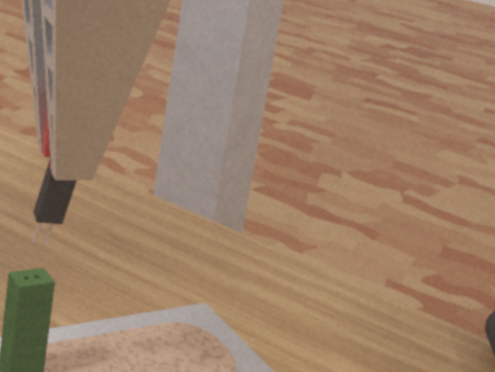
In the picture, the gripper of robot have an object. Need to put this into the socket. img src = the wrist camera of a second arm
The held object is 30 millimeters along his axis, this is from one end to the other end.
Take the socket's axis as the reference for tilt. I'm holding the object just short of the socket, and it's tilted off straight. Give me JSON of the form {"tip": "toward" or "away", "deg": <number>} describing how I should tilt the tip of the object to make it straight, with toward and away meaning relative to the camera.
{"tip": "toward", "deg": 10}

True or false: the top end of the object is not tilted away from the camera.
True

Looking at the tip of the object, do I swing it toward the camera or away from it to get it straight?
Toward

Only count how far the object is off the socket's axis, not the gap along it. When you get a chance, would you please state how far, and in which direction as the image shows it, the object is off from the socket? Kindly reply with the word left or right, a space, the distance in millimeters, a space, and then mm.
right 1 mm

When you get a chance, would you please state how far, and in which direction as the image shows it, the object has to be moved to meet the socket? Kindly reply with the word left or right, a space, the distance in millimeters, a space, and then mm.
left 1 mm

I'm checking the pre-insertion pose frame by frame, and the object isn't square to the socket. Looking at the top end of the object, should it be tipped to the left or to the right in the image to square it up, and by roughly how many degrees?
To the left, about 9°
